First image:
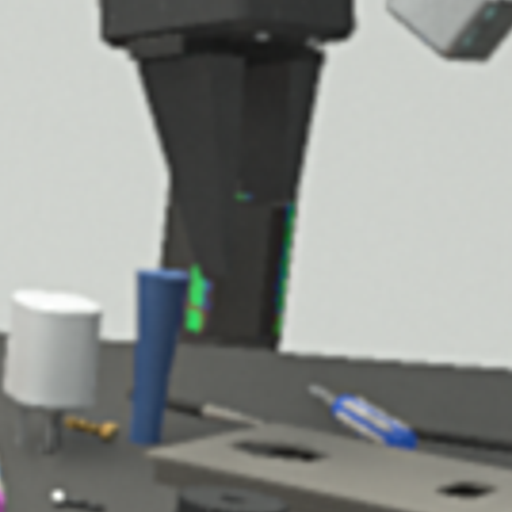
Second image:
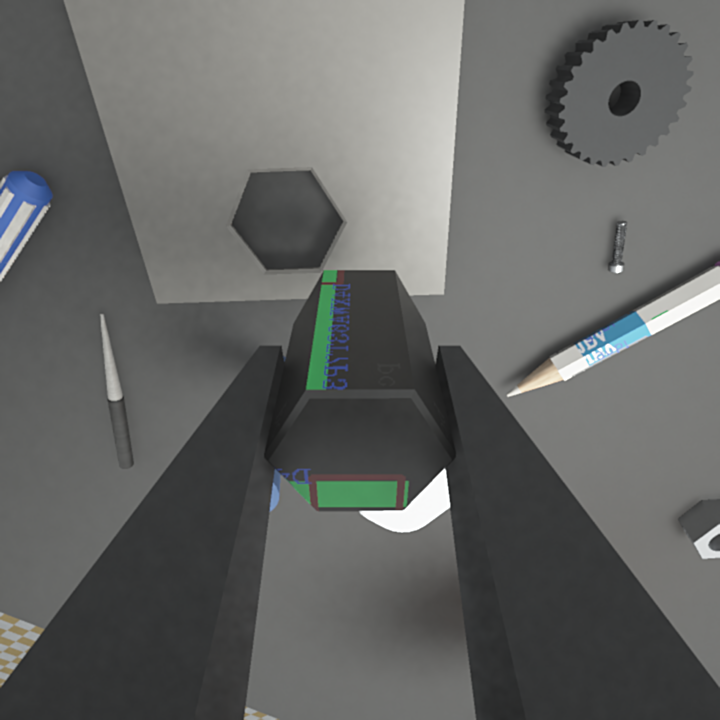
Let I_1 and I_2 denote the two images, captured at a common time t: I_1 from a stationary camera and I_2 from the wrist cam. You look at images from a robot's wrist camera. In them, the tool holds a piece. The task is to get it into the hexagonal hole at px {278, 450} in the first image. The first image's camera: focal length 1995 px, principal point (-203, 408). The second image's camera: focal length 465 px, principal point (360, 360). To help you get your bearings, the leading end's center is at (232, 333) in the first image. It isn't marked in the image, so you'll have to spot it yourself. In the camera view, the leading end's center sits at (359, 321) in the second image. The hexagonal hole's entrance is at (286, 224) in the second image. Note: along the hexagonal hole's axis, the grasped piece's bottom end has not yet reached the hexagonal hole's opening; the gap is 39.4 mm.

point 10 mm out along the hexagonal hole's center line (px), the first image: (282, 420)
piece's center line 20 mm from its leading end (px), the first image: (238, 272)
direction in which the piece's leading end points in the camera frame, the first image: [-0.07, 0.98, 0.18]
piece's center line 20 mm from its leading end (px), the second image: (359, 370)
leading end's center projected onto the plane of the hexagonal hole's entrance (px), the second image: (359, 259)
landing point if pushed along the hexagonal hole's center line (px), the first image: (217, 450)

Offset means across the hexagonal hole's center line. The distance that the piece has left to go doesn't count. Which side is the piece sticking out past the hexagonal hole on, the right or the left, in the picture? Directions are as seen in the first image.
left

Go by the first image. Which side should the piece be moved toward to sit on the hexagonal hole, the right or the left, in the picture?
right

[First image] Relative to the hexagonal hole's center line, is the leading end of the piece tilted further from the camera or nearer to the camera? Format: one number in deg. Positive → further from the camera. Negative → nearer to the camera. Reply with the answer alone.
0

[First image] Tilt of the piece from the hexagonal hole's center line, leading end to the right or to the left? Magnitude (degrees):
1 degree right

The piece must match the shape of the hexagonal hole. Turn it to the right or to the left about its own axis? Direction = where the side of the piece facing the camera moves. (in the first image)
right

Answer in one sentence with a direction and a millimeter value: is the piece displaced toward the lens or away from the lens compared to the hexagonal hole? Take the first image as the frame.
It is displaced 14.0 mm toward the lens.
